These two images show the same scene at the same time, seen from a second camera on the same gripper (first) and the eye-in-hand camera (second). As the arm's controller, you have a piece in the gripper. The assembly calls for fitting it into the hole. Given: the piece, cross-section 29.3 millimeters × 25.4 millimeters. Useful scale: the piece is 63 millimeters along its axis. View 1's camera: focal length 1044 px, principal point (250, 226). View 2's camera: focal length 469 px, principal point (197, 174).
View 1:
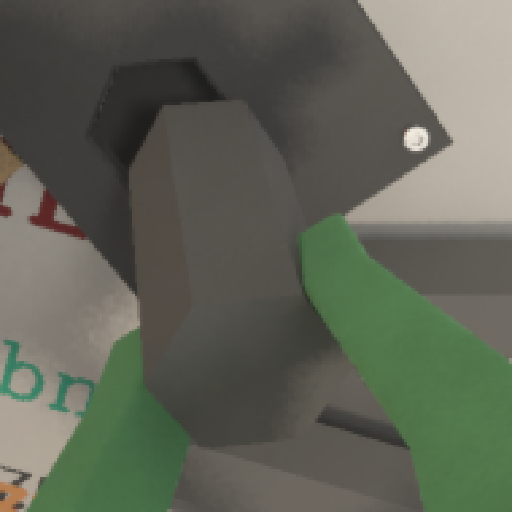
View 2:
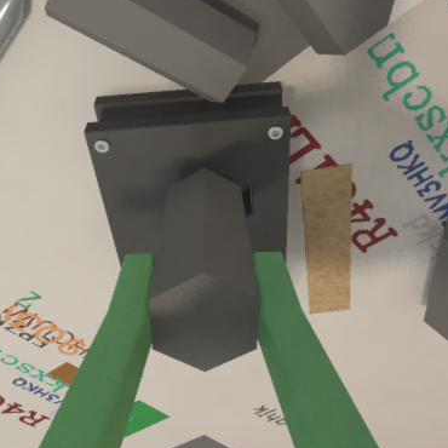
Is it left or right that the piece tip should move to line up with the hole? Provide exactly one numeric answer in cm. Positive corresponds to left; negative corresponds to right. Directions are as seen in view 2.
-0.53

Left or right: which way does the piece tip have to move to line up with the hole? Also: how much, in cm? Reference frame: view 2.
right, 0.53 cm

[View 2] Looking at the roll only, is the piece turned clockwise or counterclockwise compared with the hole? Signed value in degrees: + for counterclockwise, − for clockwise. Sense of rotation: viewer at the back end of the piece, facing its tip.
-4

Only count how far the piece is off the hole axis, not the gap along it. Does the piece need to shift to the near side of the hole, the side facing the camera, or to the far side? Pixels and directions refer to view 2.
far

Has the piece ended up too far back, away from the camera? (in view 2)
No

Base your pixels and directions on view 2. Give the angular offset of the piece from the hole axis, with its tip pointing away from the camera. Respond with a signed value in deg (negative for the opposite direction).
14
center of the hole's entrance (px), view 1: (163, 129)
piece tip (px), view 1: (206, 164)
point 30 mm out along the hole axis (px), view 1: (148, 174)
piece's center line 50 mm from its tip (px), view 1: (239, 321)
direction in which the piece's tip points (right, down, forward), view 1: [-0.13, -0.52, 0.85]
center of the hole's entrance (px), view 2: (219, 202)
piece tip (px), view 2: (204, 205)
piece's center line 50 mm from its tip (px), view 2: (204, 292)
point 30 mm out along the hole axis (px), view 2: (222, 260)
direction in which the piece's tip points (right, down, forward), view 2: [0.02, -0.39, 0.92]
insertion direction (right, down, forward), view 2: [0.00, -0.60, 0.80]
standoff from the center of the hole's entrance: 1.11 cm
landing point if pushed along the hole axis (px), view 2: (204, 186)
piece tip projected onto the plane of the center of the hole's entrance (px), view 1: (209, 148)

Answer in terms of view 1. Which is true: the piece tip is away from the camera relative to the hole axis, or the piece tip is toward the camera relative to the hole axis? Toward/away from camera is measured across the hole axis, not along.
away
